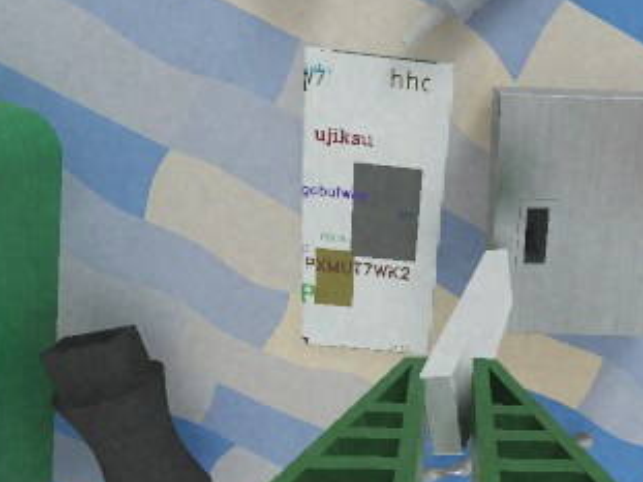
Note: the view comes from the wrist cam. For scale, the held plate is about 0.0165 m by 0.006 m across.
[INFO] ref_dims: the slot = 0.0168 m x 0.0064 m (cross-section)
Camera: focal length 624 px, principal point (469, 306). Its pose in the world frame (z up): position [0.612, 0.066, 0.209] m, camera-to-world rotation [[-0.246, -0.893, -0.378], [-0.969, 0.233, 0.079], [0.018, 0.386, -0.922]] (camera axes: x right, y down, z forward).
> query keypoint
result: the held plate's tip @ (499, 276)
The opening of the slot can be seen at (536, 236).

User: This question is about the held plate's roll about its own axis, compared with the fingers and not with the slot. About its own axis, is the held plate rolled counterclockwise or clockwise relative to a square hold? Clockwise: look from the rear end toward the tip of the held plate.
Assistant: Counterclockwise

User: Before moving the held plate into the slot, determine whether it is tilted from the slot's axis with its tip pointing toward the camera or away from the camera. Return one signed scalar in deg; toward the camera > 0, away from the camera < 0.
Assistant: -4

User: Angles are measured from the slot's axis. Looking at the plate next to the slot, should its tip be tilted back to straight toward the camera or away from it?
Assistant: Its tip should be tilted back toward the camera.

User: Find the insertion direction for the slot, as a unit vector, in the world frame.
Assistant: [0.00, 0.00, -1.00]

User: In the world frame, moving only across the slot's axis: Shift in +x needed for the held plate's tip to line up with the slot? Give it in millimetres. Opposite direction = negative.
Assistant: 8

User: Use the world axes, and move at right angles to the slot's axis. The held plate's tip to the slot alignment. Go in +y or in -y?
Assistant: -y

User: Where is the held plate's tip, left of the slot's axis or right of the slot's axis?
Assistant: Left

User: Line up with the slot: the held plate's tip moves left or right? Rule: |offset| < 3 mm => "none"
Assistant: Right

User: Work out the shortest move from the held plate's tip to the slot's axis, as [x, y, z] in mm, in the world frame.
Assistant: [8.2, -13.0, 0.0]

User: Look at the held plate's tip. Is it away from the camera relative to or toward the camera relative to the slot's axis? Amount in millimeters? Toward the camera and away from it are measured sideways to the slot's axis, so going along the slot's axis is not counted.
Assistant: Away, 8 mm

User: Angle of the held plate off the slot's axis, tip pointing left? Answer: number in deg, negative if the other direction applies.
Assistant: -11

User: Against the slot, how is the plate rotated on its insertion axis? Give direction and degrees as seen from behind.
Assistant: Anticlockwise 9°

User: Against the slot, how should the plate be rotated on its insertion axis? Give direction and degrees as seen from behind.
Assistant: Clockwise 9°

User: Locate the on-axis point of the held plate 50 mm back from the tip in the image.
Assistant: (467, 353)

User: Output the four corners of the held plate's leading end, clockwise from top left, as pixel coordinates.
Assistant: (486, 250), (506, 248), (512, 302), (492, 303)

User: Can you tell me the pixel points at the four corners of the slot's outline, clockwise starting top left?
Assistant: (527, 207), (549, 208), (544, 264), (523, 263)

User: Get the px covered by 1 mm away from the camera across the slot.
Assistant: 3.3

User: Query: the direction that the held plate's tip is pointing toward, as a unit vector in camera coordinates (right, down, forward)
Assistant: [0.18, -0.38, 0.91]

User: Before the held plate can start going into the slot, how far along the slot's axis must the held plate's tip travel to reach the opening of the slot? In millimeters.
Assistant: 3 mm

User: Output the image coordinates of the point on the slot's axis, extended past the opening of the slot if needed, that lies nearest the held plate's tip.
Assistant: (537, 239)

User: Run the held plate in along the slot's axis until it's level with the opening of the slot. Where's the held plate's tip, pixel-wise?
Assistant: (498, 272)

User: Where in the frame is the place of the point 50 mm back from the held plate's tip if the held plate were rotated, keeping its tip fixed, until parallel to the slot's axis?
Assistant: (514, 355)

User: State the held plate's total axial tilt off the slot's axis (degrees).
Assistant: 12 deg
